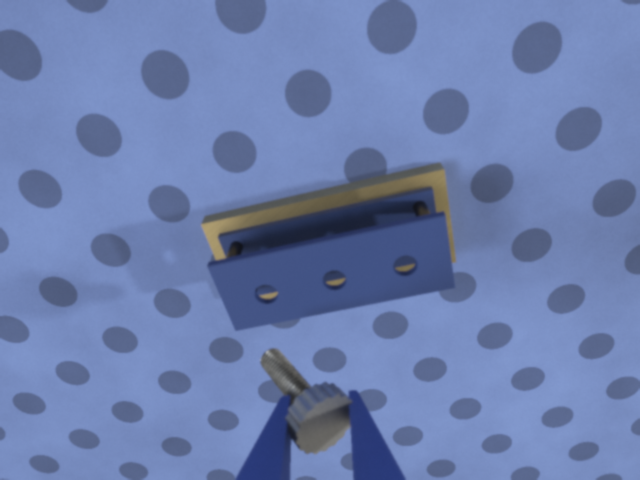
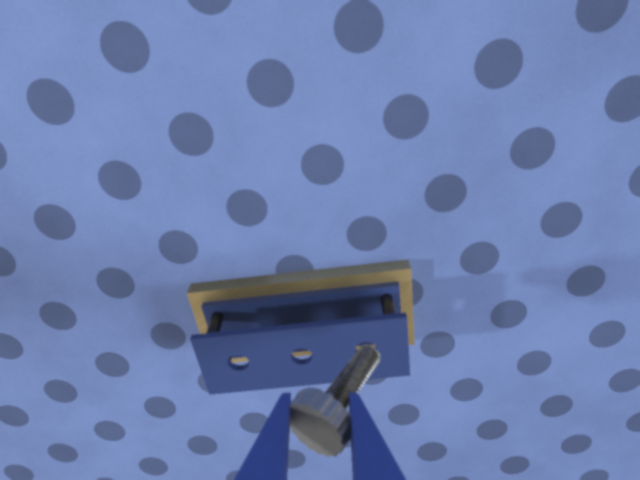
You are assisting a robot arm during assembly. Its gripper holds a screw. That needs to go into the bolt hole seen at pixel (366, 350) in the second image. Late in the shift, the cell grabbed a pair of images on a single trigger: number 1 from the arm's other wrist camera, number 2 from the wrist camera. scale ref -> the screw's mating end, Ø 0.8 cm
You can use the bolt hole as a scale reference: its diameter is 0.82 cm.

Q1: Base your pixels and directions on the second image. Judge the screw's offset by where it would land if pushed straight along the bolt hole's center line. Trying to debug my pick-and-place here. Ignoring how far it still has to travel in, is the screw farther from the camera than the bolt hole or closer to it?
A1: Closer

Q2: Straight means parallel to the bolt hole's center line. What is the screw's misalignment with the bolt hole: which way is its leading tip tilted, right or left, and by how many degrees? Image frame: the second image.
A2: Right, 32.2 degrees

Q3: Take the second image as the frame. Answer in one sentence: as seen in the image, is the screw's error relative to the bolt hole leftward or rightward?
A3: Its error is rightward.
